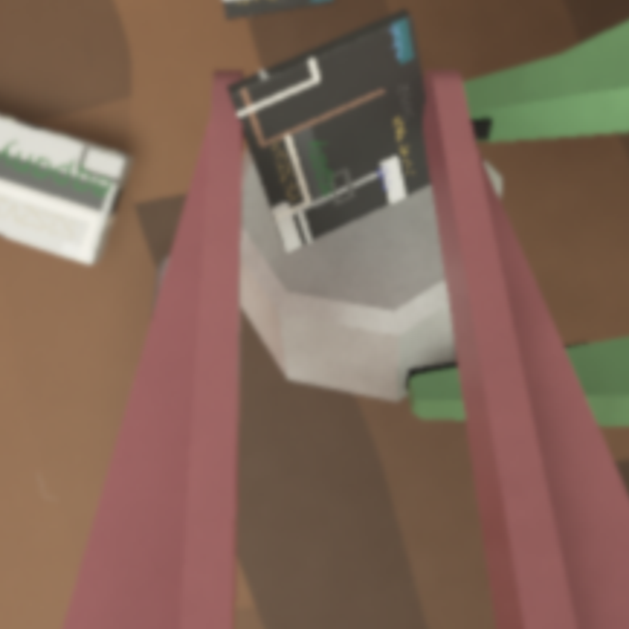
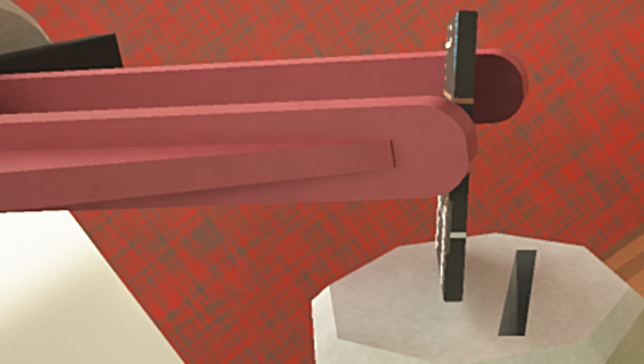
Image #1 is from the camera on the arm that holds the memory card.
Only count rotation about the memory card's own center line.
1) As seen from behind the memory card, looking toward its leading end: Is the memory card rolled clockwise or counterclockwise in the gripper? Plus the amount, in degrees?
20 deg counterclockwise
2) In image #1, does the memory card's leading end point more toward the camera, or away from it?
away
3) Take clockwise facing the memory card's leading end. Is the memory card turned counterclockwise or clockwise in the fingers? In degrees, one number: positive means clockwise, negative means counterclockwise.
20
